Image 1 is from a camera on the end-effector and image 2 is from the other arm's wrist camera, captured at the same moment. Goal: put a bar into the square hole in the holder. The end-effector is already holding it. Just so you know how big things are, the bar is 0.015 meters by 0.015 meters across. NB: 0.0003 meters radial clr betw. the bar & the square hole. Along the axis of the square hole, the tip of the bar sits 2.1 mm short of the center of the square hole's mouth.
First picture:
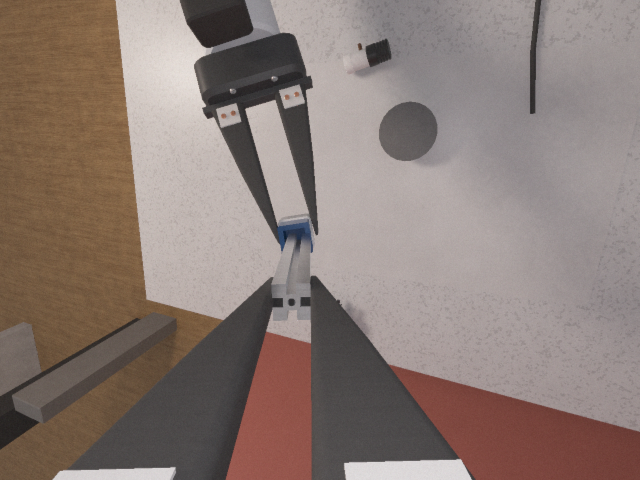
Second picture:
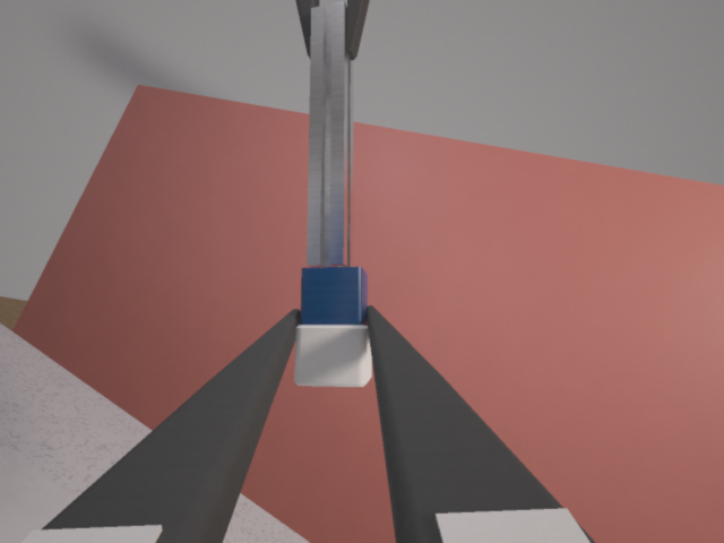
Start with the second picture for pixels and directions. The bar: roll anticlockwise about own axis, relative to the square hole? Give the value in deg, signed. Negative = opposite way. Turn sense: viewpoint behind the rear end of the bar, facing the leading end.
-7
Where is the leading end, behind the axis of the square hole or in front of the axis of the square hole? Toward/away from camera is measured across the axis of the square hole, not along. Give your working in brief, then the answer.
Leading end at [330, 267], square hole at [336, 271]
Gap along the axis ≈ 2.1 mm
Pushed straight in, it lands at [330, 272]
Its miss has a component of 1.2 px away from the viewer
Scale that way ≈ 0.35 px/mm
Offset = 1.2 / 0.35 = 3.4 mm
Final answer: behind
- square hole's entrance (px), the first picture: [295, 239]
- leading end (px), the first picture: [299, 243]
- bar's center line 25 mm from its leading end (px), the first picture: [298, 251]
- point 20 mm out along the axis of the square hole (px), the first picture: [294, 245]
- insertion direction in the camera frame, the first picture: [0.00, -0.18, 0.98]
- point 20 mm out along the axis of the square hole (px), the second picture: [336, 222]
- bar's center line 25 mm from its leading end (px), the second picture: [331, 207]
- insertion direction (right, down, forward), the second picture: [0.00, 0.99, -0.15]
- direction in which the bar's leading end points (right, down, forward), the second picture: [0.00, 0.99, -0.15]
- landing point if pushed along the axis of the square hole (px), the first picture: [299, 243]
